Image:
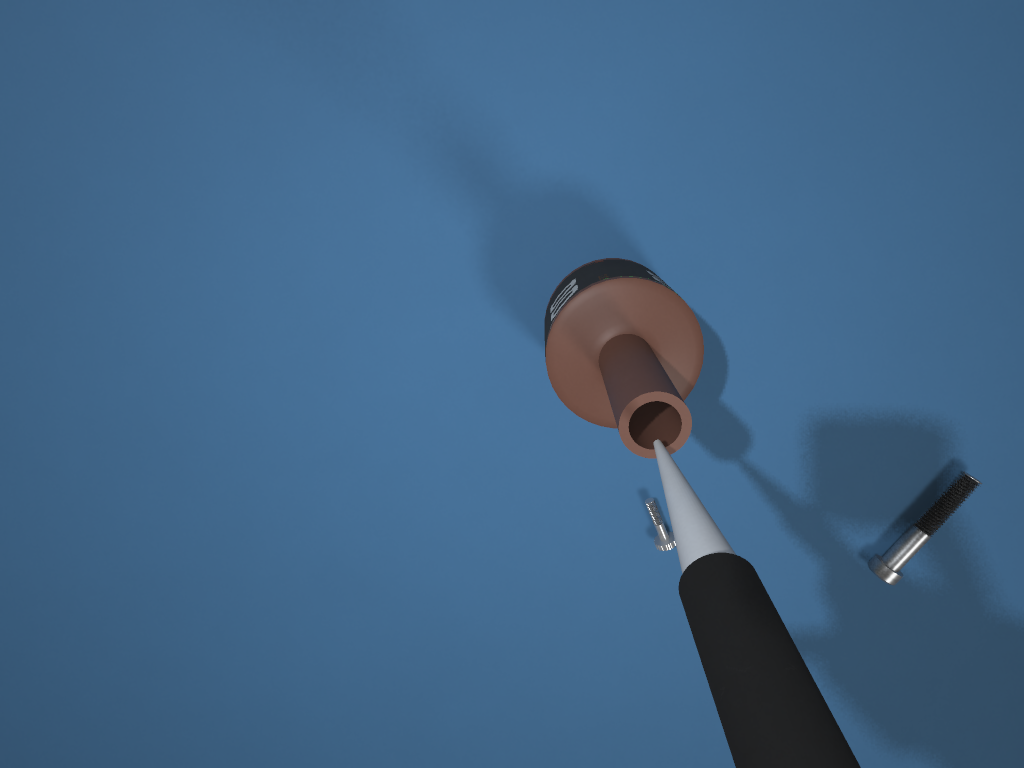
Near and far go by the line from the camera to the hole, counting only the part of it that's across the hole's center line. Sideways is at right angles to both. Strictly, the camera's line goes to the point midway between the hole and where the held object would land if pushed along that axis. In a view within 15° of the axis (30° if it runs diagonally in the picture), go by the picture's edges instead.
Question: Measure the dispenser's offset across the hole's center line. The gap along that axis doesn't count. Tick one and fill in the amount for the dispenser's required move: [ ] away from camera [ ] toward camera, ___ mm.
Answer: Toward camera, 3.3 mm

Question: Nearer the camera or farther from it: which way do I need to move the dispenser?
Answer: Nearer the camera.

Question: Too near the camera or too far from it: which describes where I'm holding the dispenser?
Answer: Too far from it.
